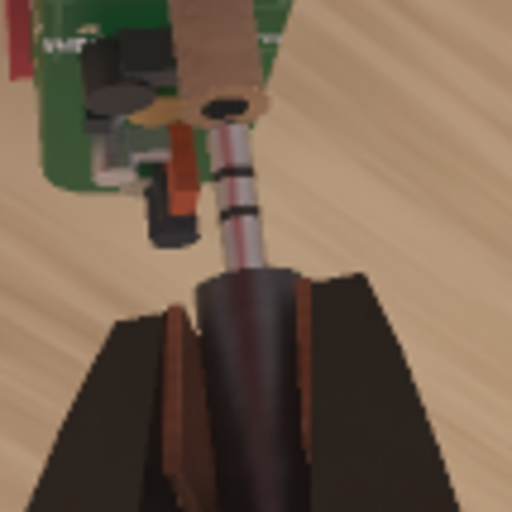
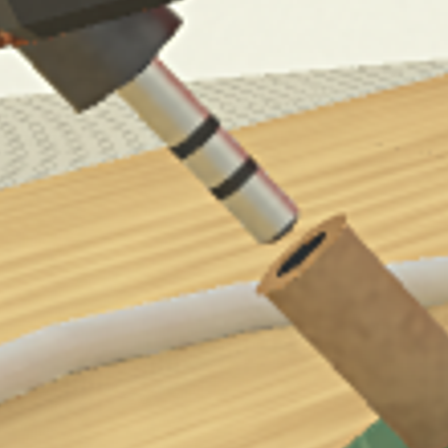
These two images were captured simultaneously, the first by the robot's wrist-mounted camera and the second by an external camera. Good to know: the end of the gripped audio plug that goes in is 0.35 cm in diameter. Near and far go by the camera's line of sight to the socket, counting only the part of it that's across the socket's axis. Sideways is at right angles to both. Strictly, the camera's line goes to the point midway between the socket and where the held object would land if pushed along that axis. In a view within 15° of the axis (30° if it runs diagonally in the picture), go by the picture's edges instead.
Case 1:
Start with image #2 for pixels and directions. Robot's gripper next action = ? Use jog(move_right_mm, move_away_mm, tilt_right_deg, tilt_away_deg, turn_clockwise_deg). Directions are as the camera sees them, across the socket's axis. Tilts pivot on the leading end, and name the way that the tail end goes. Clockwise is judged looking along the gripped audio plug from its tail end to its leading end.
jog(-0.2, -0.1, 0, 0, 0)
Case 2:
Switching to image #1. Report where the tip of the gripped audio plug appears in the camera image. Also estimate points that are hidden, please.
x=227, y=126
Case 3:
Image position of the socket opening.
x=225, y=107
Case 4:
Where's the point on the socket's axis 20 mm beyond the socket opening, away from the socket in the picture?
x=257, y=336
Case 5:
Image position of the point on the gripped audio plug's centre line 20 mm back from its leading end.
x=258, y=358
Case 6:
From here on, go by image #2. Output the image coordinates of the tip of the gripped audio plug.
x=284, y=231
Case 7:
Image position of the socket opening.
x=301, y=254
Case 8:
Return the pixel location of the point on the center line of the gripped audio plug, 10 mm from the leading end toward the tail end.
x=174, y=114
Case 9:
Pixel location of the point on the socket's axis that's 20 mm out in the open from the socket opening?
x=79, y=16
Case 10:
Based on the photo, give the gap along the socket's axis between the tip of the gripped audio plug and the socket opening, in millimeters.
1.8
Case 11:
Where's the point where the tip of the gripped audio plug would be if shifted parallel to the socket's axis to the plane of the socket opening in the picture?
x=303, y=252
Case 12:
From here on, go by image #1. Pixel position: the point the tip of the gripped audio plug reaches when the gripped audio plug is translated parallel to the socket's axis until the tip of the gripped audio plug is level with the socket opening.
x=224, y=106
